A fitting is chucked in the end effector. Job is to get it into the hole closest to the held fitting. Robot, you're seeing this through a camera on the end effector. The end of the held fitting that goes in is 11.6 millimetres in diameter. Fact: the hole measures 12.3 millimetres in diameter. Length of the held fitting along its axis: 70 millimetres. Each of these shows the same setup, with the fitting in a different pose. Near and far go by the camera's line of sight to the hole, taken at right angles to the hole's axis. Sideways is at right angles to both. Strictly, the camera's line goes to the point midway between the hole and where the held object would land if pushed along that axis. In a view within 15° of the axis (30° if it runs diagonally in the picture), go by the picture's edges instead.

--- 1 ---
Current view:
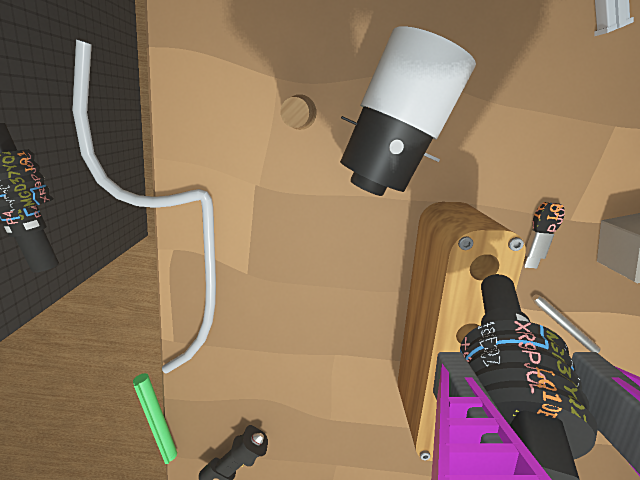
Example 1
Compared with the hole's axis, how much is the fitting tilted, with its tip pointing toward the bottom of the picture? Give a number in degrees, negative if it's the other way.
-21
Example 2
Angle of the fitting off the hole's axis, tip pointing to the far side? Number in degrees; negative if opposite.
4
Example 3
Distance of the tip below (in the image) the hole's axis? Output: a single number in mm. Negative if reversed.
2
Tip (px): x=496, y=285
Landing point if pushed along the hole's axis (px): x=484, y=272

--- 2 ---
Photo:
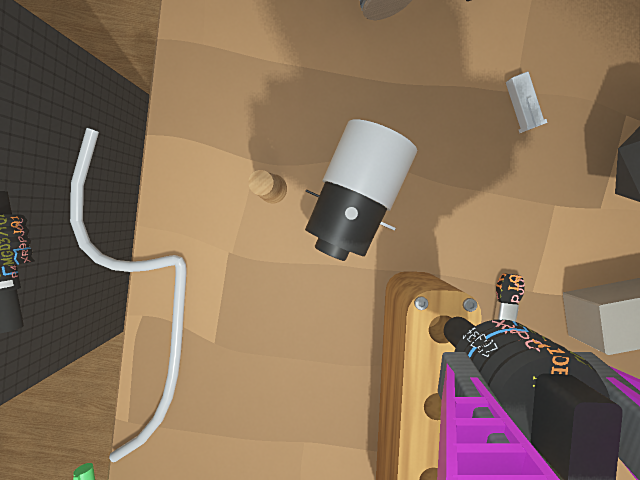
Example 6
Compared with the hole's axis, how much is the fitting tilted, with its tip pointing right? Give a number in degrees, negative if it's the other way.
1
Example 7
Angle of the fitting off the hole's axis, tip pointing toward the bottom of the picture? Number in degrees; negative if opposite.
1
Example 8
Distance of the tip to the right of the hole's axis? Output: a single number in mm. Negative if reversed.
5
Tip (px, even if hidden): x=457, y=329
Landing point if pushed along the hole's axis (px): x=455, y=328
